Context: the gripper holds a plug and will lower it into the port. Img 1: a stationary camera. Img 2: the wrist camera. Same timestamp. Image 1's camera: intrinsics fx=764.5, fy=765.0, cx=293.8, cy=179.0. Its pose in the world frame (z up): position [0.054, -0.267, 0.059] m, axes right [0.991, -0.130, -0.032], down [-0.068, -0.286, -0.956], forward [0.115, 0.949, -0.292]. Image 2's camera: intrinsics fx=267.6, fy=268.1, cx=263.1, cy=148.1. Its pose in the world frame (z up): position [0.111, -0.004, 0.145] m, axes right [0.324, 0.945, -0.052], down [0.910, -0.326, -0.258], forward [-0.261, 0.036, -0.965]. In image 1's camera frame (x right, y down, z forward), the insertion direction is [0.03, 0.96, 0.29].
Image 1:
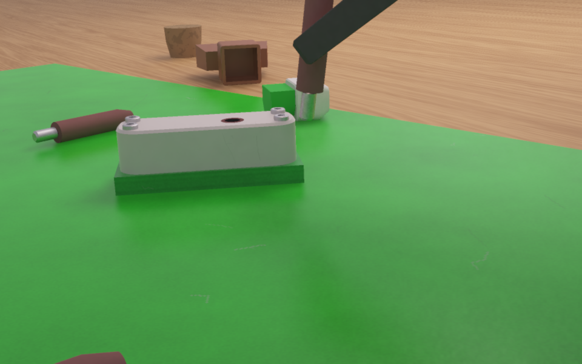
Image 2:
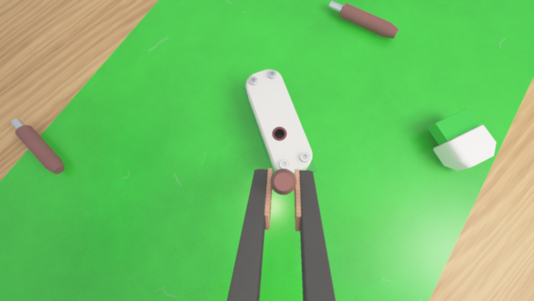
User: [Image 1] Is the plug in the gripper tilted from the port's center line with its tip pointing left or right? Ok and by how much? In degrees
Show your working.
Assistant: Tip at [306, 119]
30 mm back along its center line: [315, 37]
If it were straight, that would be at [304, 36]
The difference has a component of 10.9 px right
At about 2.81 px/mm, that's 10.9 / 2.81 = 3.9 mm
Its rear end leans asin(3.9 / 30) = 7° that way, so its tip points left
Final answer: Left, 7°
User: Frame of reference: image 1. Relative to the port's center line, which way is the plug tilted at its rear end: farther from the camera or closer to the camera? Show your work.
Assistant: If it were straight, the plug would be seen about 77° from end-on
It's seen about 75° from end-on
Its rear end leans 77 - 75 = 2° closer to the camera, so its tip points farther from the camera
Final answer: Closer
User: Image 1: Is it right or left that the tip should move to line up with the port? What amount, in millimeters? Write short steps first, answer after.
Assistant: Tip at [306, 119], port at [232, 120]
Gap along the axis ≈ 0.4 mm
Pushed straight in, it lands at [306, 120]
Its miss has a component of 73.9 px right
Scale that way ≈ 2.7 px/mm
Offset = 73.9 / 2.7 = 27.4 mm
Final answer: Left, 27.4 mm
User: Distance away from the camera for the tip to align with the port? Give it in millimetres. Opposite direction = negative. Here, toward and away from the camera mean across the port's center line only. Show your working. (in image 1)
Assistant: Image 1: tip at [306, 119], port at [232, 120]
Image 2: tip at [283, 181], port at [279, 133]
Let g be the gap along the axis, d the offset away from image 1's camera, and s the offset to the right in image 1
s ≈ 27.3 mm
In image 1 it looks -1.0 mm out along the axis: 0.98 g + 0.21 d - 0.01 s = -1.0
In image 2 it looks 2.5 mm across the axis (right is positive): 0.96 d + 0.27 s = 2.5
Solving: g = 0.3 mm, d = -5.1 mm
Final answer: +5.1
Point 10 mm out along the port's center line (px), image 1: [230, 93]
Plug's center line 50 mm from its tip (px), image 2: [283, 181]
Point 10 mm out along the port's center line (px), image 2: [279, 127]
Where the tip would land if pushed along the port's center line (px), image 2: [283, 181]
